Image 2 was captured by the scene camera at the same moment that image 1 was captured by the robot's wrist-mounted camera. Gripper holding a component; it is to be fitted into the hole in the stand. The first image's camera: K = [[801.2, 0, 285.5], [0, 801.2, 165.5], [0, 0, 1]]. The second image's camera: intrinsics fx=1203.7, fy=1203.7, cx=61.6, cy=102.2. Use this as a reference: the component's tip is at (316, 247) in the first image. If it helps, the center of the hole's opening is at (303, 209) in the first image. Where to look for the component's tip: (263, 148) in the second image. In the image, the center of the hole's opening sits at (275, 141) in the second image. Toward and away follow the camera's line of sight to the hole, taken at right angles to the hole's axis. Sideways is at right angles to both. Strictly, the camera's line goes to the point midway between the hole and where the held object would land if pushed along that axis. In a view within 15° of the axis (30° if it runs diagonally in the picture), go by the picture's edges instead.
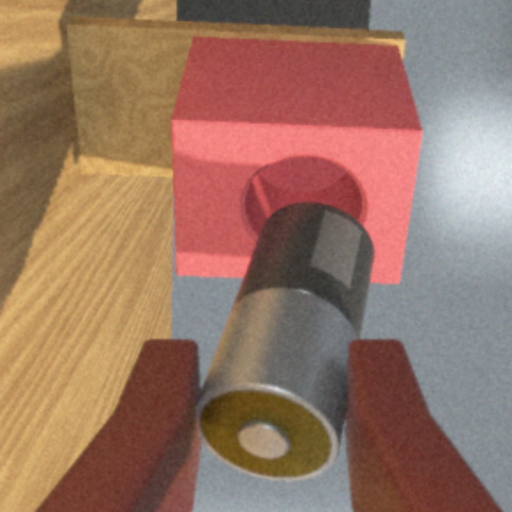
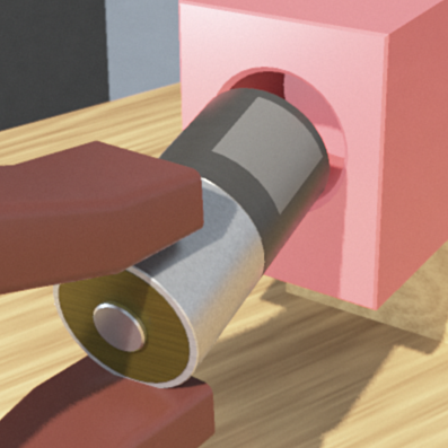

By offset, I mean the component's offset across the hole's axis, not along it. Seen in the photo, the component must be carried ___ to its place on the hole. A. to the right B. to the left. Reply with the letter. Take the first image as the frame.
B
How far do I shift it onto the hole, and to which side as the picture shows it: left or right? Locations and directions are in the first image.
2.7 mm to the left
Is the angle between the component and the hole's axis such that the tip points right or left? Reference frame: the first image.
right
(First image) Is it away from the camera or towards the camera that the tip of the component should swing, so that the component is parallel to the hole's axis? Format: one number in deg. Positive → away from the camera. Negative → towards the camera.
3.4
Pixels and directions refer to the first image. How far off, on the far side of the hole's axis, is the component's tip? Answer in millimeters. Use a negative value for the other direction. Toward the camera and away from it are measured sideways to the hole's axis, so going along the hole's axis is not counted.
3.4
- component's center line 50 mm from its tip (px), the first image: (264, 436)
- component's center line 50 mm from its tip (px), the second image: (121, 323)
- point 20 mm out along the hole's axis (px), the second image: (219, 179)
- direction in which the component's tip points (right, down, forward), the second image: [0.54, -0.51, 0.67]
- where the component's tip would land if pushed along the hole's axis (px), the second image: (290, 130)
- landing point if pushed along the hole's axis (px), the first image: (315, 220)
